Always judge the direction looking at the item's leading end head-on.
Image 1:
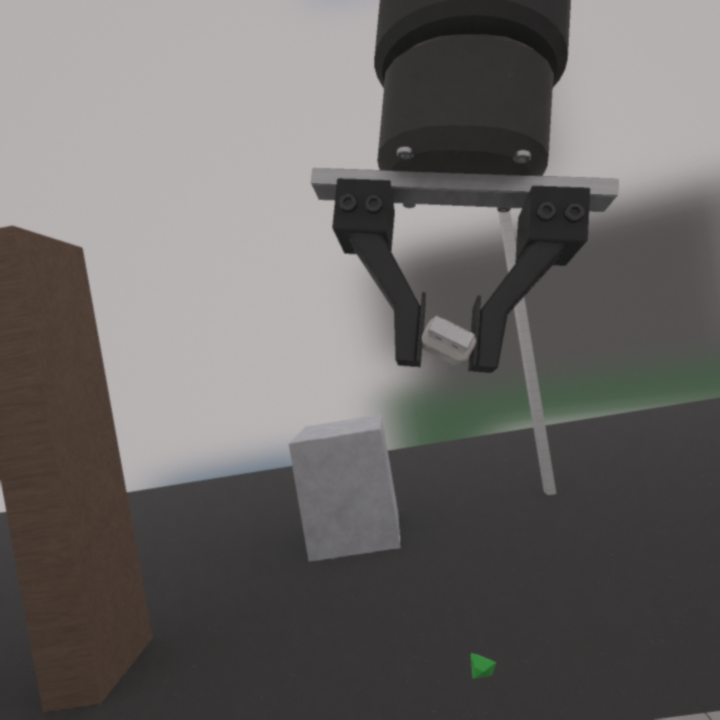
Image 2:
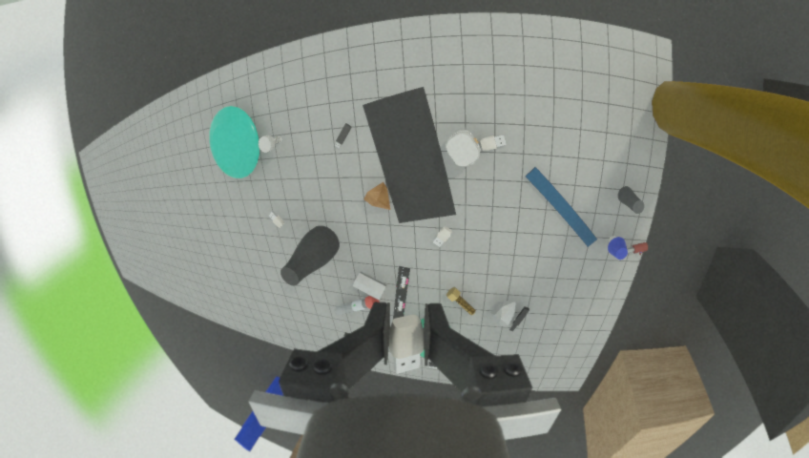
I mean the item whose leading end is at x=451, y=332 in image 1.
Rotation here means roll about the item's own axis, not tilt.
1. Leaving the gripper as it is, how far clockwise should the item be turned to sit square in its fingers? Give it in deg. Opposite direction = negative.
-22.5
